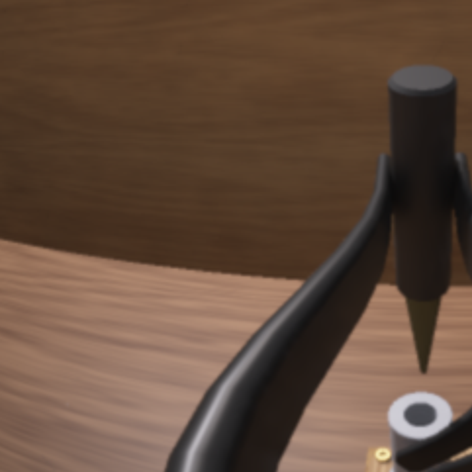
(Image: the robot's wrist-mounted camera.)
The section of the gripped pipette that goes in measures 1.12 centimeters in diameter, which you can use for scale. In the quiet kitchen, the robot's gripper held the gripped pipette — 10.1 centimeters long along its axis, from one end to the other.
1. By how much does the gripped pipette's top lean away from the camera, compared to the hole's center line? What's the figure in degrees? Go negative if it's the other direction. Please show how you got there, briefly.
Tip at (423, 371)
50 mm back along its center line: (423, 258)
If it were straight, that would be at (421, 241)
The difference has a component of 15.4 px nearer to the camera
At about 2.04 px/mm, that's 15.4 / 2.04 = 7.5 mm
Its top leans asin(7.5 / 50) = 9° that way, so its tip points further from the camera
Answer: -9
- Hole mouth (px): (420, 414)
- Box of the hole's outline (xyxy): [403, 402, 437, 427]
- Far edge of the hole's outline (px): (420, 402)
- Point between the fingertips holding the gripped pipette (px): (422, 175)
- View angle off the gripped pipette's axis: 36°
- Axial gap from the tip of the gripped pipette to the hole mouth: 22.6 mm
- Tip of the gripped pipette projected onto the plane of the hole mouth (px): (424, 415)
